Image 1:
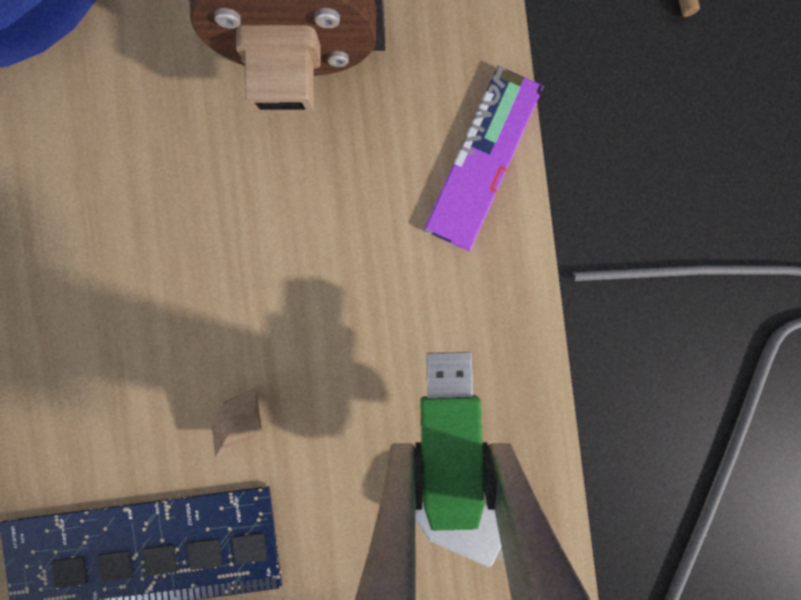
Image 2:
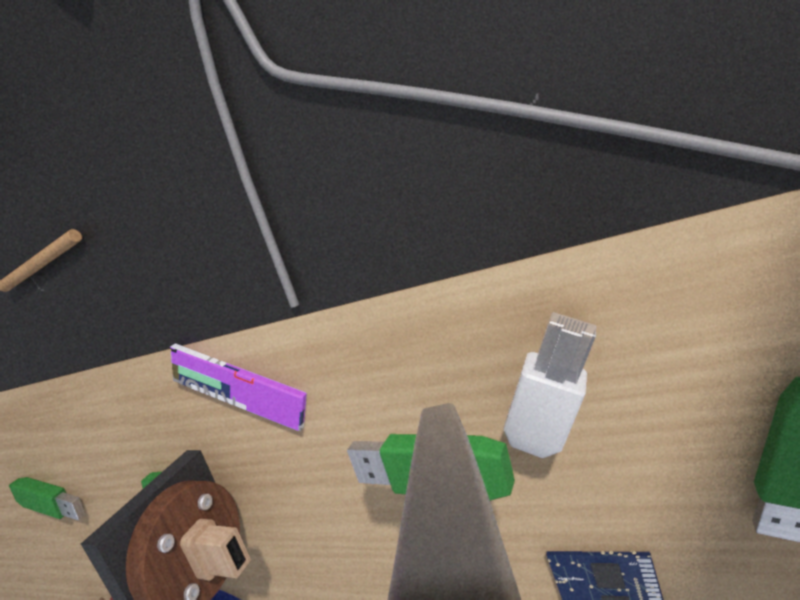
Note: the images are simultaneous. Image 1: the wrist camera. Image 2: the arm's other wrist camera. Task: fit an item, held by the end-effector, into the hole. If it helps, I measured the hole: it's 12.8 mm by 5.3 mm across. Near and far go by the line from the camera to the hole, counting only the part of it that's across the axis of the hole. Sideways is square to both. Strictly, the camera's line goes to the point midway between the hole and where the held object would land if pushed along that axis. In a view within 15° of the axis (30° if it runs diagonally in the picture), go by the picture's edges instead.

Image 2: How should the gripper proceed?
Tilt the item's rear end 3° away from the camera, pivoting on its tip. Shift the item 30.4 mm down in the image and 32.4 mm away from the camera. Then slide it straight in.
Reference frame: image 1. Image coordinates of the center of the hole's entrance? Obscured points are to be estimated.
(280, 106)
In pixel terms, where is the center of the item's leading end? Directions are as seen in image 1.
(448, 352)
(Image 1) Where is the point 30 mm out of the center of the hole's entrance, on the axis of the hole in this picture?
(281, 217)
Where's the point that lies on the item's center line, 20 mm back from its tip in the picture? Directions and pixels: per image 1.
(450, 427)
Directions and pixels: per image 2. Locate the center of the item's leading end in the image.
(355, 461)
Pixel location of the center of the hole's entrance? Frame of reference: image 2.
(236, 552)
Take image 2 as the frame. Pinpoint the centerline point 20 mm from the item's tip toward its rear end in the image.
(416, 464)
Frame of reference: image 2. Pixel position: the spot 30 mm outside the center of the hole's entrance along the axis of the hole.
(301, 561)
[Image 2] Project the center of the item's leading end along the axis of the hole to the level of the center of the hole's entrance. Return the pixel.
(189, 457)
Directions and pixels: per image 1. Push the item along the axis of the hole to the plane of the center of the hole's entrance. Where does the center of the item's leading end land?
(446, 104)
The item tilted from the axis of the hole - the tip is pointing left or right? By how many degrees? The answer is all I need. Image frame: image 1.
left, 1°
